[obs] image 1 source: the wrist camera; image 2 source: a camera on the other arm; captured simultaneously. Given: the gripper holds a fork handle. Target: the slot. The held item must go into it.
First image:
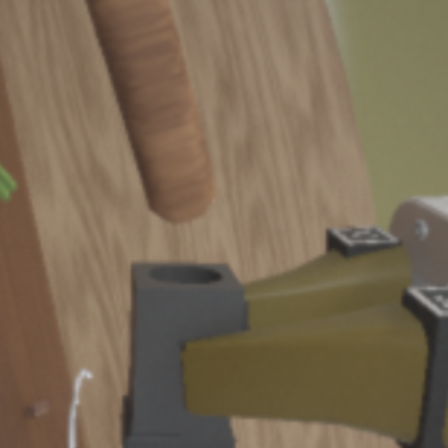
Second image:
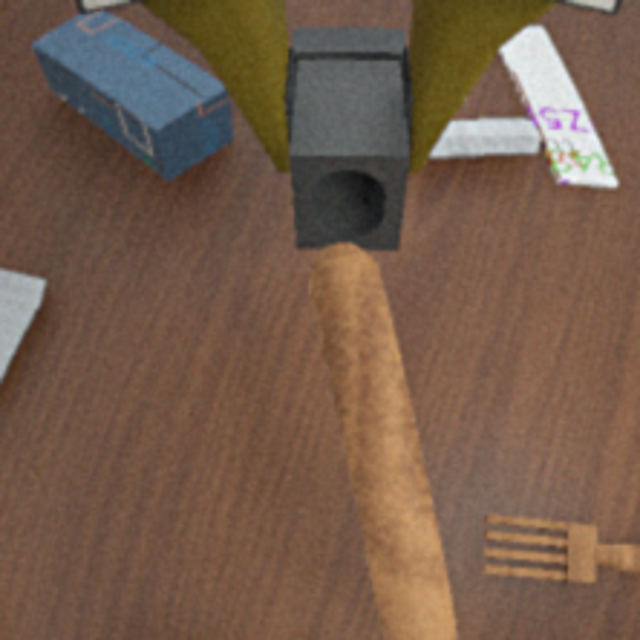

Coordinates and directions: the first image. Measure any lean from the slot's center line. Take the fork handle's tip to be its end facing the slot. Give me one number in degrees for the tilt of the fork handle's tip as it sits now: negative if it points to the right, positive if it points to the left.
-15°
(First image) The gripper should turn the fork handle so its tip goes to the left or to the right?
So the tip goes to the left.
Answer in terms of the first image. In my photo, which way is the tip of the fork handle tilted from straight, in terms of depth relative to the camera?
Away from the camera
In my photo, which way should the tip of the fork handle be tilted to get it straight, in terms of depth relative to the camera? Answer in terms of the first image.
Toward the camera
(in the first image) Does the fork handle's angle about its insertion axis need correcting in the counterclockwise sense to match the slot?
No.
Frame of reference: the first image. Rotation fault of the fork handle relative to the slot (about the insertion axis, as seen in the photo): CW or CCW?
CCW
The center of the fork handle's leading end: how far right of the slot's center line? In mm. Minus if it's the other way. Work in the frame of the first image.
-0.4
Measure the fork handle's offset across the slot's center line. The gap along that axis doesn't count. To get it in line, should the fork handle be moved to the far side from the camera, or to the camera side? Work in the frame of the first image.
To the camera side, 1.7 mm.
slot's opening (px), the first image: (185, 274)
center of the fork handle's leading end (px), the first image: (186, 214)
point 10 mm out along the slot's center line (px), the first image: (187, 232)
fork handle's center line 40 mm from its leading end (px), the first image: (140, 43)
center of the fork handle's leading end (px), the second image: (338, 256)
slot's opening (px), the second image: (348, 205)
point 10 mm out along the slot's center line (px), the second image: (348, 242)
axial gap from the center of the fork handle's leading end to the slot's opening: 13.6 mm
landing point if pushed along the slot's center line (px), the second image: (338, 205)
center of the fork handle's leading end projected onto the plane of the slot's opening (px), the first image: (184, 272)
